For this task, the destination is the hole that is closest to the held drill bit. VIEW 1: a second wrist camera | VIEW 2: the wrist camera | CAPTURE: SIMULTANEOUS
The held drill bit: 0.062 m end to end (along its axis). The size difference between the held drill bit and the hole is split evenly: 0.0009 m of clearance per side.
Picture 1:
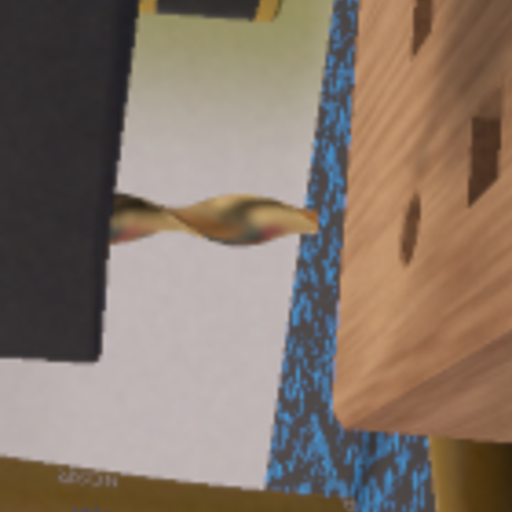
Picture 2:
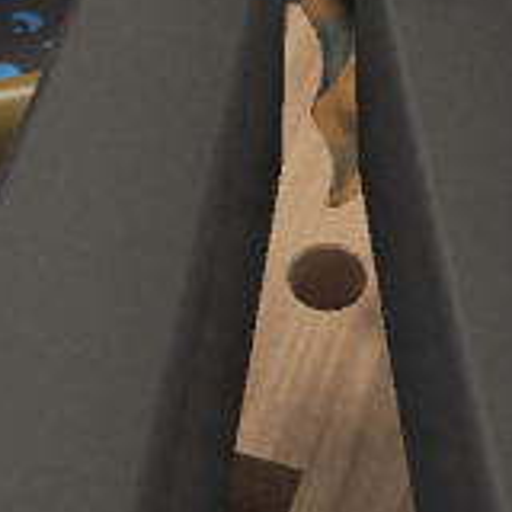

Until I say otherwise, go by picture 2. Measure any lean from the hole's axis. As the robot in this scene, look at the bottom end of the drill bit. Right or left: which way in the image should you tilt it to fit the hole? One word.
left

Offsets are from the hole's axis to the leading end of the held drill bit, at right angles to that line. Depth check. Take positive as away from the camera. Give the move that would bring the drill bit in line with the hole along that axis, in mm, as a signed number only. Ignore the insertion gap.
-2.5

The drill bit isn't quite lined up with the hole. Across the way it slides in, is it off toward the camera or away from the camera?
away

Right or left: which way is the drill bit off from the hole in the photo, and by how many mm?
Right, 1.5 mm

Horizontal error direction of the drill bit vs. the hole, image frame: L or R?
R

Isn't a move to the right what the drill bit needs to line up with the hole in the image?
No
